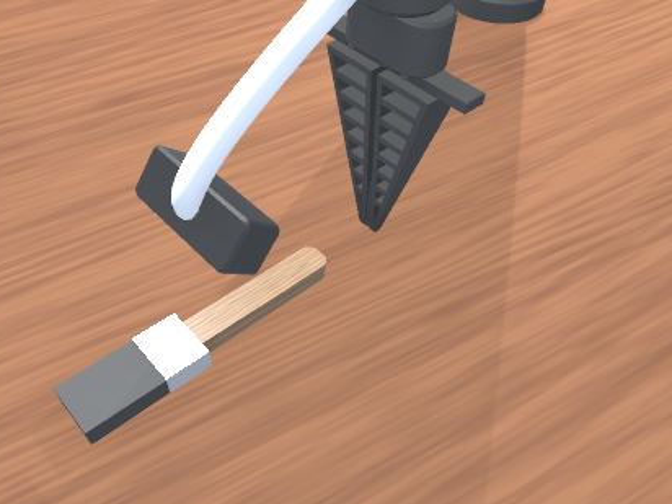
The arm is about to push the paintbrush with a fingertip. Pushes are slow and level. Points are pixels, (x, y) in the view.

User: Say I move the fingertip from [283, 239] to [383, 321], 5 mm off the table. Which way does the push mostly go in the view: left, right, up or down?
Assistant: right

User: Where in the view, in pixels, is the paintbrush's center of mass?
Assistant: [193, 339]

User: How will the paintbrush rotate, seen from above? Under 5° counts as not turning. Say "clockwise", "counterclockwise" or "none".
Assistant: clockwise
